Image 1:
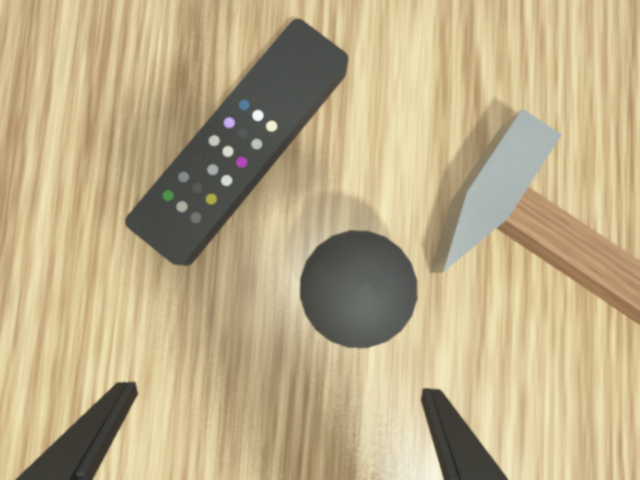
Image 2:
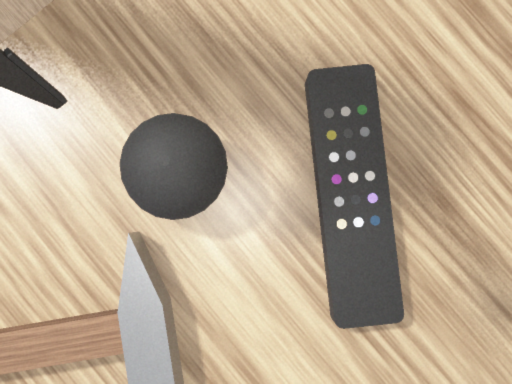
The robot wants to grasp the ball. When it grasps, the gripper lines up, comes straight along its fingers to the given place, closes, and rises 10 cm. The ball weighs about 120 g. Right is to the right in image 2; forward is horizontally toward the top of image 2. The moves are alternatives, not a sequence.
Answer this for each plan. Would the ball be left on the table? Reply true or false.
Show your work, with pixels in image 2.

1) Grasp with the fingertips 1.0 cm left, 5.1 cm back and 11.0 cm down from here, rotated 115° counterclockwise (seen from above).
Open fingertips: [105, 144] and [231, 197]
Their height above the table: 4.4 cm
Way in: clear.
The fingers overlap it by 2.6 cm from their tips.
Width at the pads: 6.8 cm
Once gripped, the pads press on it about 15° from head-on.
Weight: about 120 g
Center of mass: [174, 166]
The pads can hold that.
Answer: false

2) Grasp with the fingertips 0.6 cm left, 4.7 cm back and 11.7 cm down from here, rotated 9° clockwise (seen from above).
Open fingertips: [119, 203] and [231, 129]
Their height above the table: 3.8 cm
Way in: clear.
The fingers overlap it by 3.4 cm from their tips.
Width at the pads: 7.1 cm
Once gripped, the pads press on it about 15° from head-on.
Weight: about 120 g
Center of mass: [174, 166]
The pads can hold that.
Answer: false
